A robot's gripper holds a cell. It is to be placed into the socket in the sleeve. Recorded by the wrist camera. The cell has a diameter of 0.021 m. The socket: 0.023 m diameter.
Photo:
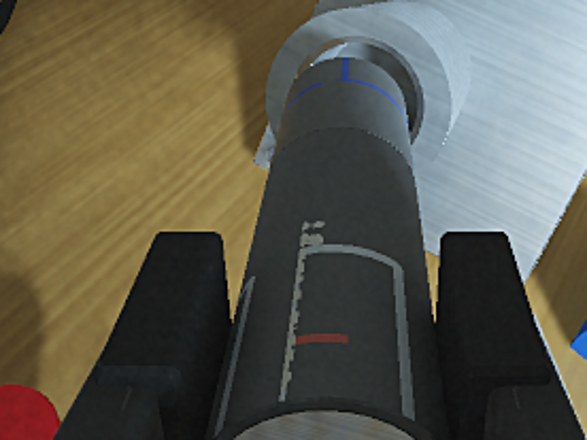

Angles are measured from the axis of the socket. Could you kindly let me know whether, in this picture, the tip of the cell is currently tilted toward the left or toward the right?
The tip is tilted toward the left.
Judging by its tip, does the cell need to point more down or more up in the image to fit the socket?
down
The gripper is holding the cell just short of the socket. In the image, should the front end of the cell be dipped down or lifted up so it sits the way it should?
down
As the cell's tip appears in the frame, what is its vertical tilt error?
Tip tilted up
